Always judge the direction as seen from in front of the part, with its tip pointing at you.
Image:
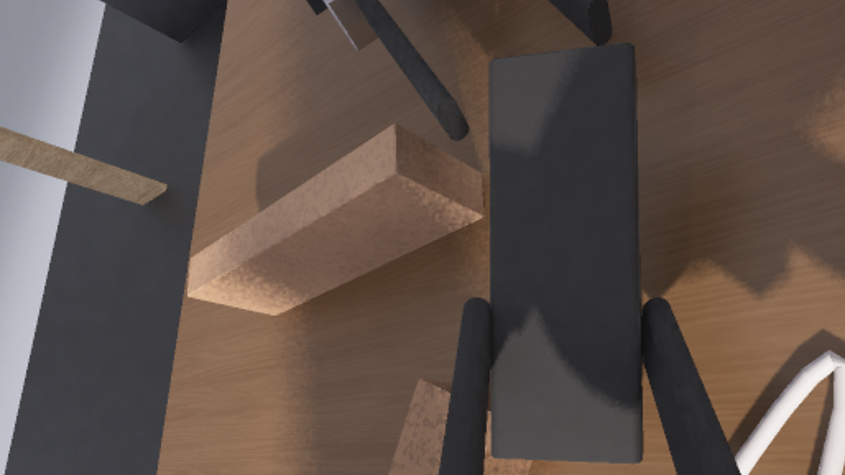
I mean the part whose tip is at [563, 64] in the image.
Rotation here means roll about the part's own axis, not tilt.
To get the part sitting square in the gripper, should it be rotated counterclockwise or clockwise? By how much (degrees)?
13 degrees counterclockwise
